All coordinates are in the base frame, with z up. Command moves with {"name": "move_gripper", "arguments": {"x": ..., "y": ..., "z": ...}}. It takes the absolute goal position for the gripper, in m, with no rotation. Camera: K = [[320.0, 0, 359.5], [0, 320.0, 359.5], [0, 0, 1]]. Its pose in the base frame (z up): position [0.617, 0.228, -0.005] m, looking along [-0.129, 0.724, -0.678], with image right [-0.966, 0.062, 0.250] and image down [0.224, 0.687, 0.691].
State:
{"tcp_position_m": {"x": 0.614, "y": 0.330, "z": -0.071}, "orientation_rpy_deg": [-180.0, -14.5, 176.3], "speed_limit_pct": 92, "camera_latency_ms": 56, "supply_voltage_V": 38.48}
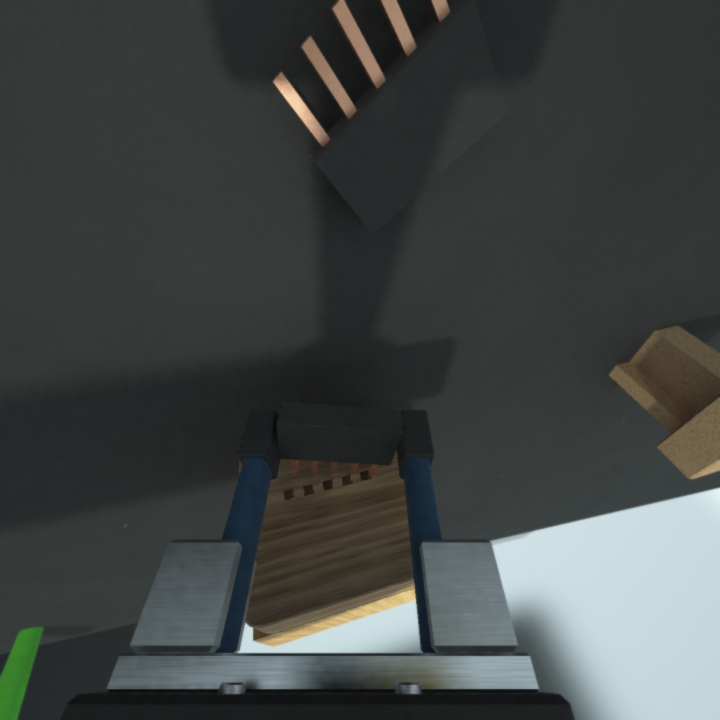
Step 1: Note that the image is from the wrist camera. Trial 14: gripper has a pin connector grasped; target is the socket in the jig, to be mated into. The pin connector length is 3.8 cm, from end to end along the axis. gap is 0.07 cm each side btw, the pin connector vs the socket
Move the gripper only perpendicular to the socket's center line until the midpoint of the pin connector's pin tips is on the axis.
{"name": "move_gripper", "arguments": {"x": 0.618, "y": 0.330, "z": -0.067}}
